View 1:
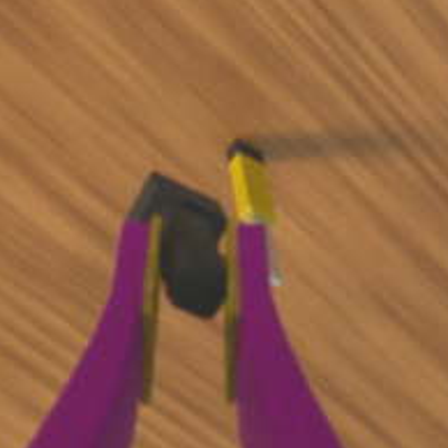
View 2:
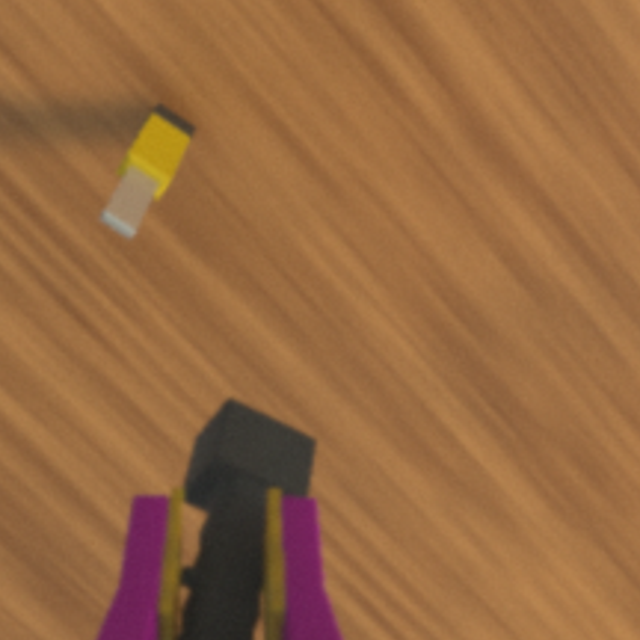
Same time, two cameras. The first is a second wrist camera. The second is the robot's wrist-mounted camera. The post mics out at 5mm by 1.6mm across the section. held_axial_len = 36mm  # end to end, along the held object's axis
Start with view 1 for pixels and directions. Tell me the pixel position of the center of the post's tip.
(271, 280)

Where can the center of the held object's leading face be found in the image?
(172, 211)

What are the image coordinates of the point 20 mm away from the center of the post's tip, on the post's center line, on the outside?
(286, 350)

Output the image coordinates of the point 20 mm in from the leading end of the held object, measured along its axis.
(186, 250)

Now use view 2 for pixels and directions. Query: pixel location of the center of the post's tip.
(116, 226)

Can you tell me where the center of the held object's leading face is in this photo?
(256, 438)

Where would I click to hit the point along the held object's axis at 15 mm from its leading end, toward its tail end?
(238, 526)

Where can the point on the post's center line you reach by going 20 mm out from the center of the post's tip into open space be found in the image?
(86, 284)

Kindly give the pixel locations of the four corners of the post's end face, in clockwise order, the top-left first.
(104, 211), (135, 232), (129, 240), (98, 220)

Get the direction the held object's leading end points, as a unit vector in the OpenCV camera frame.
[0.08, -0.61, 0.78]

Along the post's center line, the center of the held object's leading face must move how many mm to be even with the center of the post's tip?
11.5 mm

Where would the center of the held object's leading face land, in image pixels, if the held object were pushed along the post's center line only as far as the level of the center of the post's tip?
(261, 397)

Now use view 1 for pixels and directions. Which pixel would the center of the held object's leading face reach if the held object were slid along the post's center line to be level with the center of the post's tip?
(170, 176)

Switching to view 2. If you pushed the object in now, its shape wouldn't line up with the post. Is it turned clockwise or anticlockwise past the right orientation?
It's turned anticlockwise past it.

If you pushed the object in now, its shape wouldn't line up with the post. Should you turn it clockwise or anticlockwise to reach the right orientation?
Turn it clockwise.

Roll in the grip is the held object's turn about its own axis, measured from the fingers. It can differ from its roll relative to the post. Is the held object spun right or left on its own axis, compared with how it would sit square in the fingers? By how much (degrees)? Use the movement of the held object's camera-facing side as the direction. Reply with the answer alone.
27° right

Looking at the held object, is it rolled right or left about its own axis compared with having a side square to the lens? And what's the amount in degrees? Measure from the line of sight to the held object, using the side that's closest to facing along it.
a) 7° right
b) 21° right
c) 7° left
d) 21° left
b

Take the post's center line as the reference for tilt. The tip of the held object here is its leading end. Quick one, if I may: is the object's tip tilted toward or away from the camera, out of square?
Toward

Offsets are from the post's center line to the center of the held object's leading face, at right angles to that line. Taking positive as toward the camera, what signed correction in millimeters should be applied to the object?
+19.4 mm

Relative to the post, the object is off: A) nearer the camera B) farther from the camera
B

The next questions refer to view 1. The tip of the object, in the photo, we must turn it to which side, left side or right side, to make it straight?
right

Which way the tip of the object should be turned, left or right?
It should be turned to the right.

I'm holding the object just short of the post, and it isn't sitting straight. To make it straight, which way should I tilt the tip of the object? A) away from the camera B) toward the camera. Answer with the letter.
B

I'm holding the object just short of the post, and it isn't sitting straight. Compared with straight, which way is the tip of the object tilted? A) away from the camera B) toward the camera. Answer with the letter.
A
